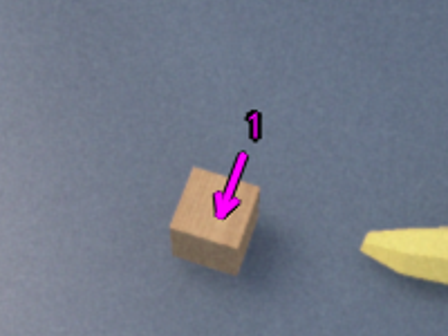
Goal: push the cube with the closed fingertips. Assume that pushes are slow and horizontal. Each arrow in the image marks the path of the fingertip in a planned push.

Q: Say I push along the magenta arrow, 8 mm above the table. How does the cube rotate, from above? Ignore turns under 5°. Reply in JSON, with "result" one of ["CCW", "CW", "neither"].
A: {"result": "neither"}
